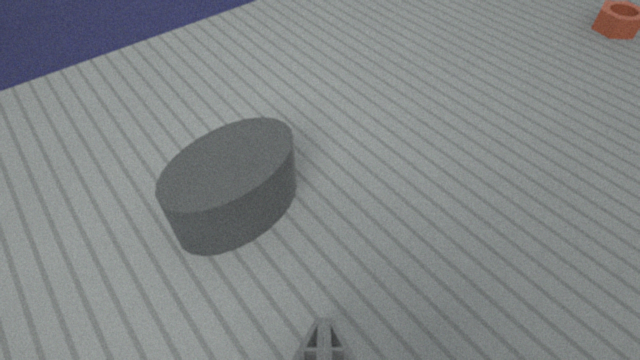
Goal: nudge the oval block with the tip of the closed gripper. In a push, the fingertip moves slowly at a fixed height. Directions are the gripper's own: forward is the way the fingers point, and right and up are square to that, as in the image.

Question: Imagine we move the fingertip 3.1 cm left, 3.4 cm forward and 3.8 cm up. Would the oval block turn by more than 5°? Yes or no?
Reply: No
